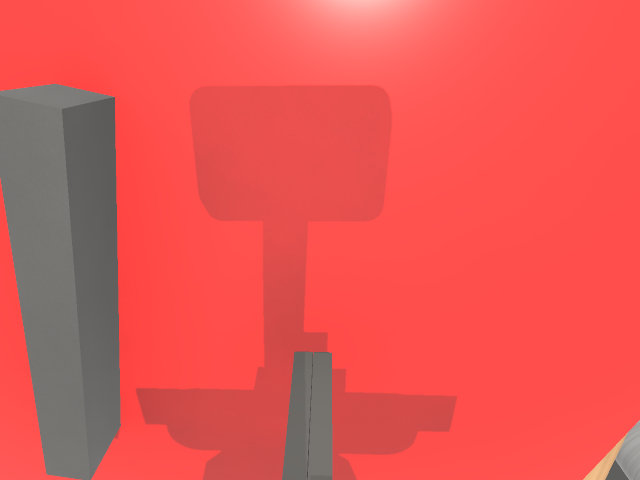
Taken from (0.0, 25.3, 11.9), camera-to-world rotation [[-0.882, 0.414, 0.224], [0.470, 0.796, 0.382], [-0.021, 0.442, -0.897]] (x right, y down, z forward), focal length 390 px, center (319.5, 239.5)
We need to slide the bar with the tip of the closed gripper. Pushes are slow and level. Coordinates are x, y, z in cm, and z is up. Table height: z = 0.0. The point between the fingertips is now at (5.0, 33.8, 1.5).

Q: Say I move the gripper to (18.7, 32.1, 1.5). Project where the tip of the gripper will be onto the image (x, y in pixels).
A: (1, 447)

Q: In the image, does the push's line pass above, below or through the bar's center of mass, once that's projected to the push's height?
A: Below it

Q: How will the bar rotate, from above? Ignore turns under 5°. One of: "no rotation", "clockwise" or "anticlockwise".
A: clockwise

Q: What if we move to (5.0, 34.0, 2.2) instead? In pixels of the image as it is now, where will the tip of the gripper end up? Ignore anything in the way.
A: (315, 381)

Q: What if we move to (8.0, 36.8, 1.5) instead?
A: (282, 438)
